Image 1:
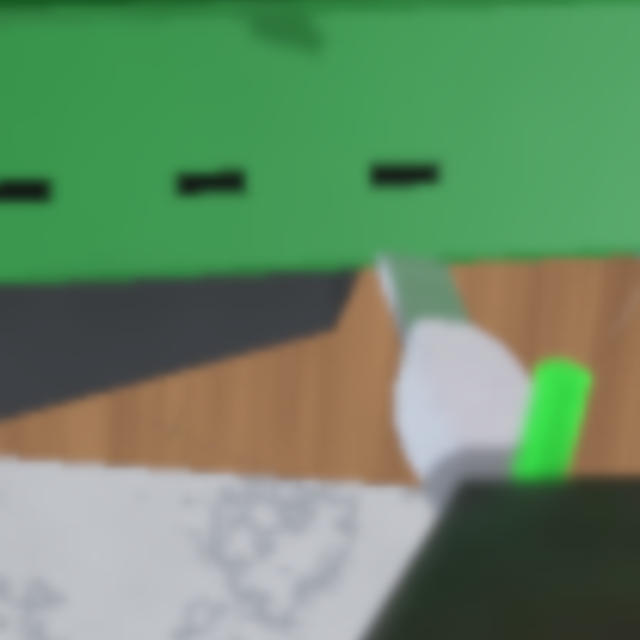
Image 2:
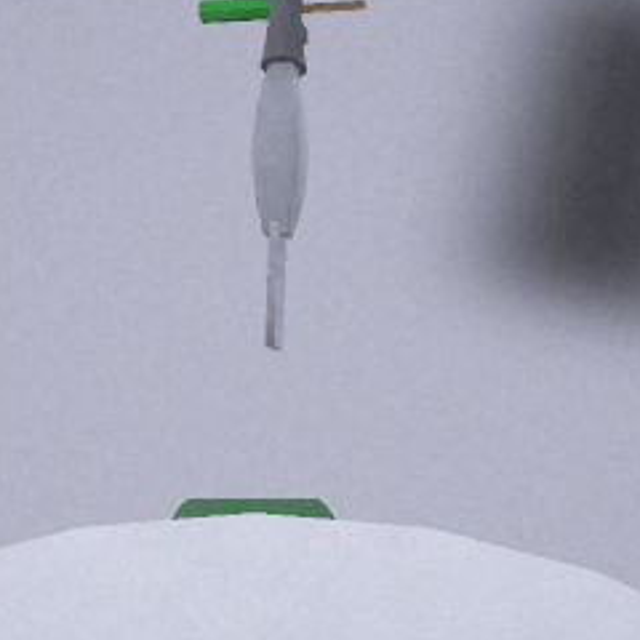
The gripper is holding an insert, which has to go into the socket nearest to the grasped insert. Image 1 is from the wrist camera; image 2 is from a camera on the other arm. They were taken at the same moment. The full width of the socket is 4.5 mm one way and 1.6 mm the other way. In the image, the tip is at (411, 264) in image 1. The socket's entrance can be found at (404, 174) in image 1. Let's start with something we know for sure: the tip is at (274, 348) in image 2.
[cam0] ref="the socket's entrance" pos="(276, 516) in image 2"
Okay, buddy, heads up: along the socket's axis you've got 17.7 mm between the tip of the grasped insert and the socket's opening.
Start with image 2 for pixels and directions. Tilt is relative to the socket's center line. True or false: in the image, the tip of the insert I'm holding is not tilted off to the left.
False
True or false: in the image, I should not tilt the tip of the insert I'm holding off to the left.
True
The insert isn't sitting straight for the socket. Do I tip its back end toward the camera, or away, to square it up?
Toward
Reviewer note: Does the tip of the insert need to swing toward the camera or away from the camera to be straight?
The tip needs to swing 6° away from the camera.
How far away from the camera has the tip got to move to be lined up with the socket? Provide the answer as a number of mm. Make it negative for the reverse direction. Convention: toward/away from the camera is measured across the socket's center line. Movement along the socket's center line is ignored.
0
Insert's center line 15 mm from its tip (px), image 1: (449, 367)
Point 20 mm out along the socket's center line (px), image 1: (414, 283)
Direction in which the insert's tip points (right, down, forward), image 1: [-0.19, -0.48, 0.85]
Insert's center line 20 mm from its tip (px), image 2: (280, 159)
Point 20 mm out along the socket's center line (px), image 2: (277, 325)
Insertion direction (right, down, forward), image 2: [0.00, 1.00, 0.04]
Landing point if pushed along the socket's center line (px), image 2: (273, 516)
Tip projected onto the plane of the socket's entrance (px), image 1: (402, 170)
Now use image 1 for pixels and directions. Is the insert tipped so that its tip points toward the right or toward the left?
Its tip points toward the left.
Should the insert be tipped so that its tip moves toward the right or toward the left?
Its tip should move toward the right.
